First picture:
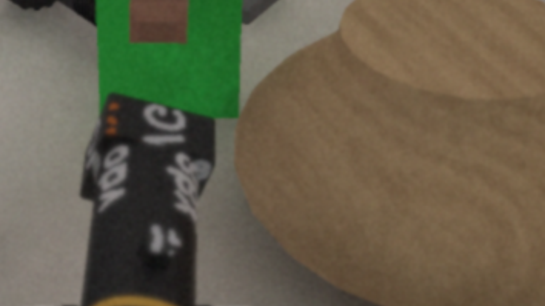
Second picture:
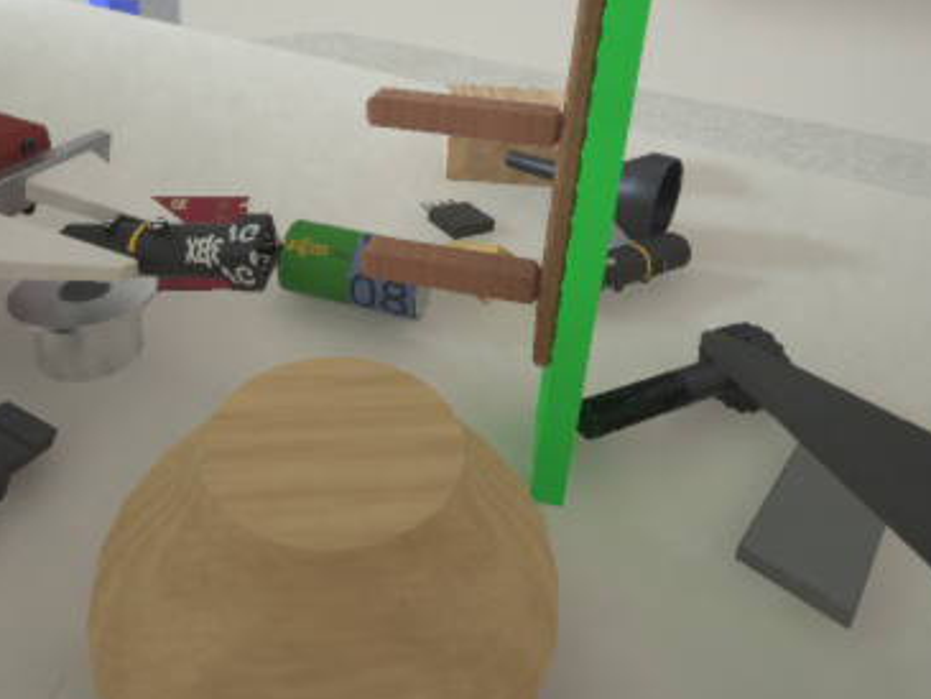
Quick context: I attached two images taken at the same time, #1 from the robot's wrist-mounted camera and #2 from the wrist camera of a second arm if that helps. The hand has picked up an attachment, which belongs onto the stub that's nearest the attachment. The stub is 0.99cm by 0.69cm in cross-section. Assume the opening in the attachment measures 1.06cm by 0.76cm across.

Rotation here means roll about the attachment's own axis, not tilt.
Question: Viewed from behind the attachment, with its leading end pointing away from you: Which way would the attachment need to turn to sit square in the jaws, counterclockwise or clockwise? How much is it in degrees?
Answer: Counterclockwise, 18°
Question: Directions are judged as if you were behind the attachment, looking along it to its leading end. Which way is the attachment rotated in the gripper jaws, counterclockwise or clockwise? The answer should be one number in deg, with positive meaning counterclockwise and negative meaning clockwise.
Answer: -18
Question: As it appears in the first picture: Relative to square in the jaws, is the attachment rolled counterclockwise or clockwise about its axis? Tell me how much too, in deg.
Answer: Clockwise, 18°
